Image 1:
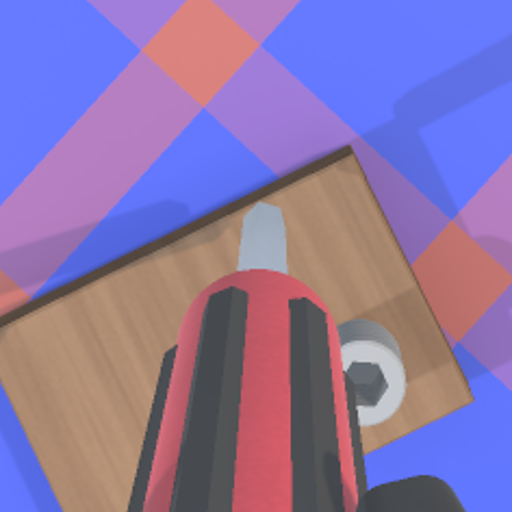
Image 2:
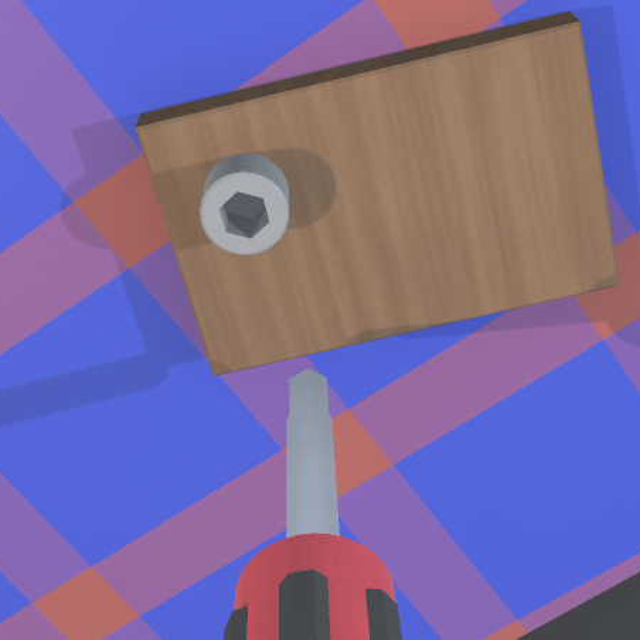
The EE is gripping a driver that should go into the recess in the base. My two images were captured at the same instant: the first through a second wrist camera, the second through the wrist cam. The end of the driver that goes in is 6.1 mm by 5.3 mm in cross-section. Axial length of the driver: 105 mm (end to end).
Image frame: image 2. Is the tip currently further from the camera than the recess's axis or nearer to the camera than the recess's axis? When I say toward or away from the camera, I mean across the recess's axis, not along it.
Further
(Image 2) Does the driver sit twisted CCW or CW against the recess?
It sits twisted 12.1° CW.
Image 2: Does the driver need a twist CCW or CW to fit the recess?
It needs a 12.1° twist CCW.
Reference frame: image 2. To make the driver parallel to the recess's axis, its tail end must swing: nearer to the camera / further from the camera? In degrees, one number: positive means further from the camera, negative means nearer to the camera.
0.0
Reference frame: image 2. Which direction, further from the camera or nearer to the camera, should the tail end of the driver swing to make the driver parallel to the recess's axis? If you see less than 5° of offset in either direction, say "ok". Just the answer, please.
ok
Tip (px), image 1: (264, 222)
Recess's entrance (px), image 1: (364, 384)
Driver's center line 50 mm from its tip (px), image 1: (257, 370)
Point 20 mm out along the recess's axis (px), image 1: (374, 452)
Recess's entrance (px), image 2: (244, 215)
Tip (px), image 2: (308, 386)
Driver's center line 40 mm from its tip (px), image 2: (313, 567)
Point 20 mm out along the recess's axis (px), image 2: (238, 277)
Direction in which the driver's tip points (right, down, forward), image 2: [-0.03, -0.40, 0.92]
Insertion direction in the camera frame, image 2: [-0.03, -0.40, 0.92]
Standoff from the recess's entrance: 1.5 mm
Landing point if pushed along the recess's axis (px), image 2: (308, 380)
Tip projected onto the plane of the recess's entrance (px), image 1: (264, 218)
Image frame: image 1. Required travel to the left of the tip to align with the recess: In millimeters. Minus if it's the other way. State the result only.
-12.2
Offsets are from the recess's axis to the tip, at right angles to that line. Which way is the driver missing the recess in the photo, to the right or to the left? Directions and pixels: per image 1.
It's missing it to the left.
